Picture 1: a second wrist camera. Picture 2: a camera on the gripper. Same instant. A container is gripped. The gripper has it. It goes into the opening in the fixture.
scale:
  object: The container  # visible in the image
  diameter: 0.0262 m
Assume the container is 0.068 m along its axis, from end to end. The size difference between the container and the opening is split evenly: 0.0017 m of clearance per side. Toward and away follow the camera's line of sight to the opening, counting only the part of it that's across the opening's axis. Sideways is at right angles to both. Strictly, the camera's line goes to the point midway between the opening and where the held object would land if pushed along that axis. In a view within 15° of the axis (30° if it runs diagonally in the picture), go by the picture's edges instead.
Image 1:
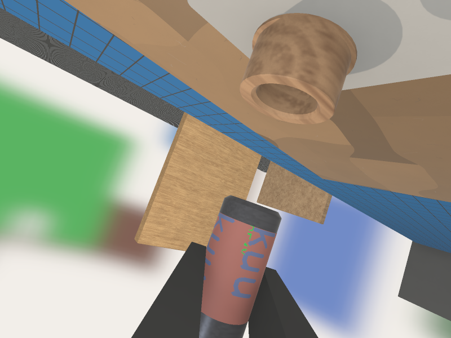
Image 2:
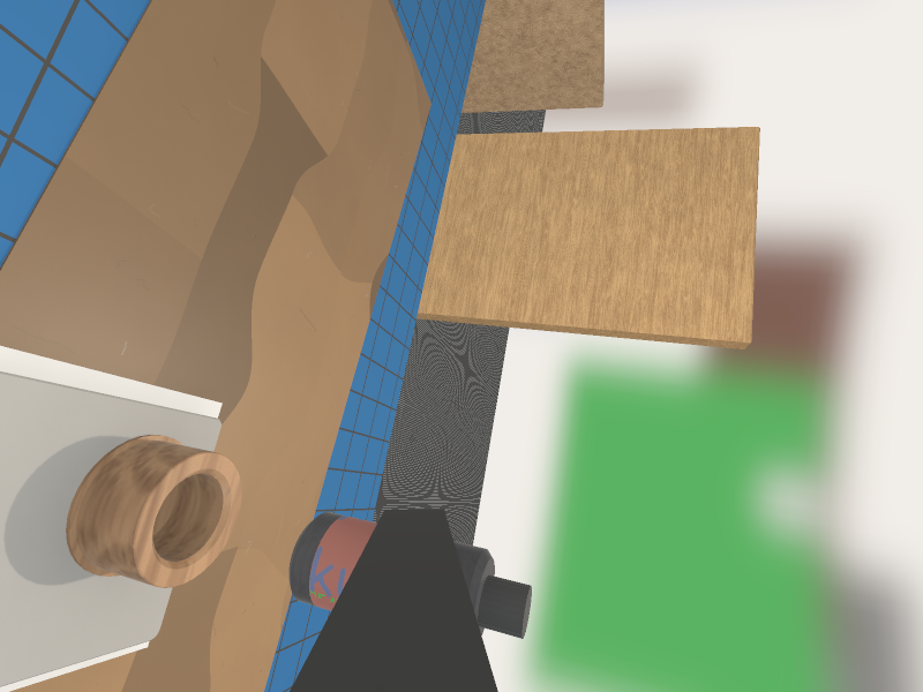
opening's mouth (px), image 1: [284, 103]
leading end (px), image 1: [253, 203]
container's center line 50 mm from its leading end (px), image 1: [214, 317]
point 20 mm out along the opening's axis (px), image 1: [270, 142]
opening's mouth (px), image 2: [195, 517]
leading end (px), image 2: [311, 554]
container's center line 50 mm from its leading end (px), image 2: [464, 594]
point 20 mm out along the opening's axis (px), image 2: [242, 530]
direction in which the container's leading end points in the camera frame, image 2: [-0.95, -0.10, 0.30]
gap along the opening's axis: 49.5 mm
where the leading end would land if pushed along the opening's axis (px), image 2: [186, 520]
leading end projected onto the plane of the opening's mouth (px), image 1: [288, 101]
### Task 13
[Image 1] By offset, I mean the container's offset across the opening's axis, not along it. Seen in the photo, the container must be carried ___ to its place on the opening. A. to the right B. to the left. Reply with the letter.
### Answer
B
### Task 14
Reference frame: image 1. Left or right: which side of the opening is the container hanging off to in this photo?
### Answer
right
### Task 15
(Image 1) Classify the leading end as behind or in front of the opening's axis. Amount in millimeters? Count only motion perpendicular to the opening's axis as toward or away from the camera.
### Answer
in front, 3.1 mm
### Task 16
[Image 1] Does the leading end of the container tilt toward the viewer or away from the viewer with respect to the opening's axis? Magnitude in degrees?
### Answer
0 degrees
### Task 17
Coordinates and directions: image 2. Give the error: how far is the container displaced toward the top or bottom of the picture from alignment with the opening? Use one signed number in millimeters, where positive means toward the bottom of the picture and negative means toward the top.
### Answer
+1.6 mm
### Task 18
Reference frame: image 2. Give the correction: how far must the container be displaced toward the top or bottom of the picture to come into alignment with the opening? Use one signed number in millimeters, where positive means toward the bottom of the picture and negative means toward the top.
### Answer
-1.6 mm
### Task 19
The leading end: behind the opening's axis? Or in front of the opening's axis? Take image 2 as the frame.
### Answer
in front
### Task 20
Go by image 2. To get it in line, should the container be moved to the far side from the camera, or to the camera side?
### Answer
To the far side from the camera, 3.1 mm.
